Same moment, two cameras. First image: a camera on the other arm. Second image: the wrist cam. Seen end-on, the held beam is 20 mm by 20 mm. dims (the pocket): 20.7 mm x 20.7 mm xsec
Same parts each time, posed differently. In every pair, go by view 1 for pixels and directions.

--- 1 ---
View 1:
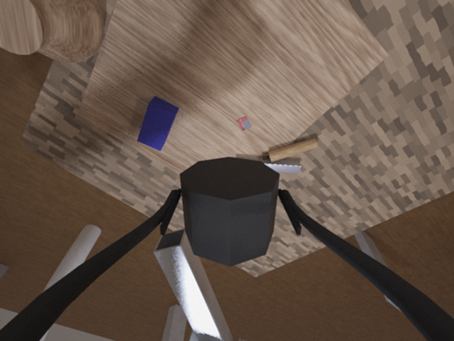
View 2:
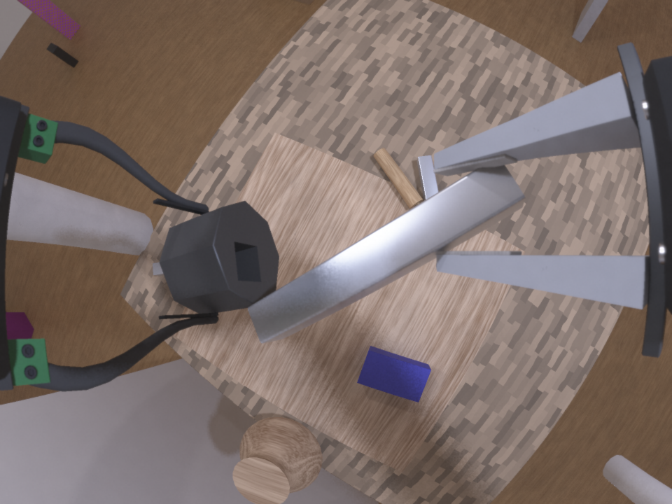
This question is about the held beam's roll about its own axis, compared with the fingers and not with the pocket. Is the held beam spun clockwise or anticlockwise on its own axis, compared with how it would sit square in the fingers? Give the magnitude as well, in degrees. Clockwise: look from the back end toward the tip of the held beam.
clockwise, 5 degrees
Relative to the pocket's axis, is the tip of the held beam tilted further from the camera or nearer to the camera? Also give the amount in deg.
further, 7 degrees
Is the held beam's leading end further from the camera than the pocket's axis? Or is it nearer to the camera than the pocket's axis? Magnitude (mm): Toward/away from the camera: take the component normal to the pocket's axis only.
further, 8 mm
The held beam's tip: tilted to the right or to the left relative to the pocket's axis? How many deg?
left, 15 degrees
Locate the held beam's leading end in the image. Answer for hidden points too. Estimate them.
(170, 239)

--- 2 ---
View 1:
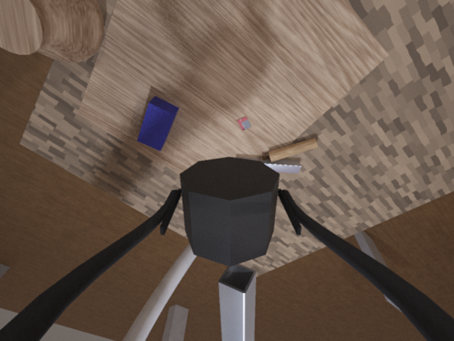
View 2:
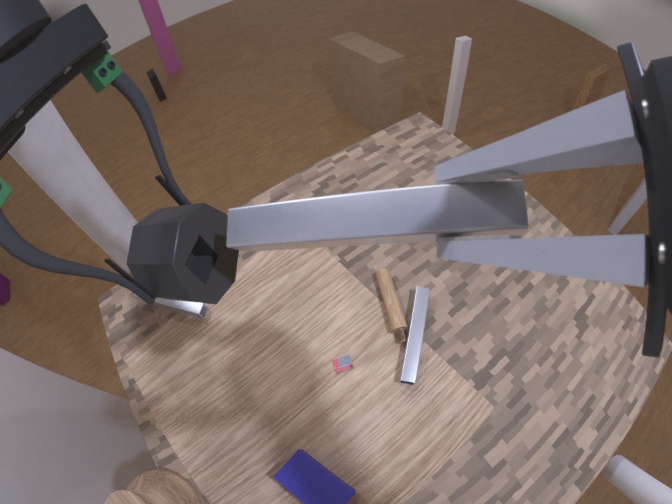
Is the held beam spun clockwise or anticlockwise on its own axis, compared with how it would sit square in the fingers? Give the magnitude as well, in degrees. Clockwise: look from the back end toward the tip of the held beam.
clockwise, 7 degrees
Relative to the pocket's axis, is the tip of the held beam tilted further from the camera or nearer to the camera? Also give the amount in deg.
further, 1 degree
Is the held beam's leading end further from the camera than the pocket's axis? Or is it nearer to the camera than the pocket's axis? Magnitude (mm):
nearer, 9 mm
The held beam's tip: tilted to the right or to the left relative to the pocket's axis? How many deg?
left, 2 degrees
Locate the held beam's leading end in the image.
(237, 276)
